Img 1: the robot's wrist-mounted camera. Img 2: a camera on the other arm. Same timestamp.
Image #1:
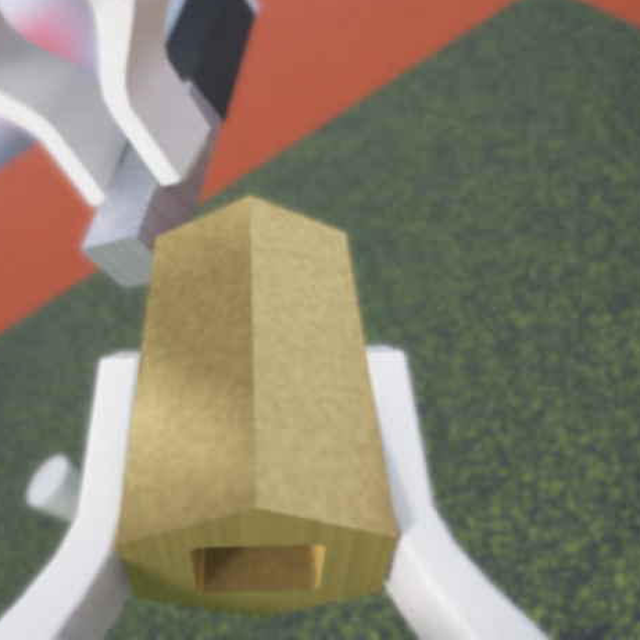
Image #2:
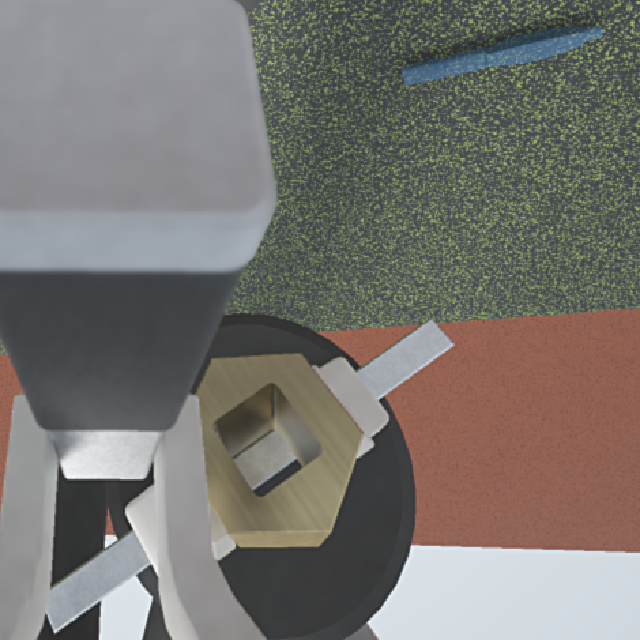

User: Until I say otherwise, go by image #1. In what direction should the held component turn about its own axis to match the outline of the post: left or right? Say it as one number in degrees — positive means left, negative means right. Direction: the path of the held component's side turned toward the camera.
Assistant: 30
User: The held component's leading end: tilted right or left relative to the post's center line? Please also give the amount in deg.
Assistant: Left, 9°
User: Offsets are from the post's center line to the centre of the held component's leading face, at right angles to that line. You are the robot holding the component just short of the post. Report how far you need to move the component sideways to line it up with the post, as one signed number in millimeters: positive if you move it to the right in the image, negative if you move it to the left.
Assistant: -19.2 mm
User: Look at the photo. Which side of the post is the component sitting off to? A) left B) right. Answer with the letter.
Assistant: B
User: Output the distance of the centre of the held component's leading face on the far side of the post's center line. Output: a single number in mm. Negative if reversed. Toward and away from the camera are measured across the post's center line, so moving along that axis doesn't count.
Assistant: -18.0
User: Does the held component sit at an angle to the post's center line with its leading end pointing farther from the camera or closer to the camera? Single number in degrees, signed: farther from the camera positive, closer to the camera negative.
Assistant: 9
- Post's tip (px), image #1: (128, 263)
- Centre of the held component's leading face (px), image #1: (251, 268)
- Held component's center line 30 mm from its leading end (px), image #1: (255, 478)
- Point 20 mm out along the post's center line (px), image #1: (89, 374)
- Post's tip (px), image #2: (106, 433)
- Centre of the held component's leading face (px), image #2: (266, 437)
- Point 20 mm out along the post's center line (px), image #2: (105, 454)
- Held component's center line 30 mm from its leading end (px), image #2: (268, 466)
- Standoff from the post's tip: 5.7 mm
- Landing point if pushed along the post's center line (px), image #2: (273, 430)
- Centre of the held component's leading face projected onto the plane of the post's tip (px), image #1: (257, 237)
